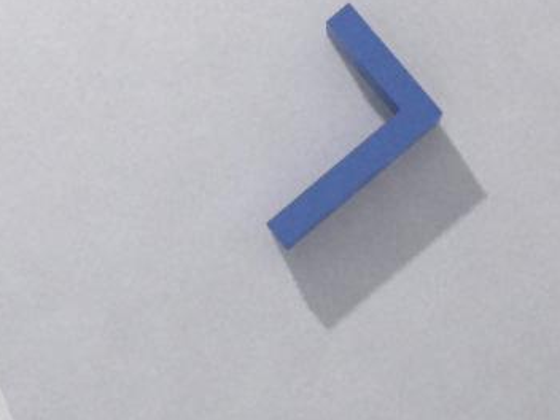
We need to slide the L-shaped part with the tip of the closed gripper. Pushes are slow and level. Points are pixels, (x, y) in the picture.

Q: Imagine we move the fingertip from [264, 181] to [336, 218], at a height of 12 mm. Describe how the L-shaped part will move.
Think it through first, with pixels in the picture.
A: In the picture, it goes mostly right.
The center of mass is at [361, 132].
The push's line passes below the center of mass.
Pushing right, below the center of mass, turns it counterclockwise.
Answer: It slides, and turns counterclockwise by about 20° (seen from above).
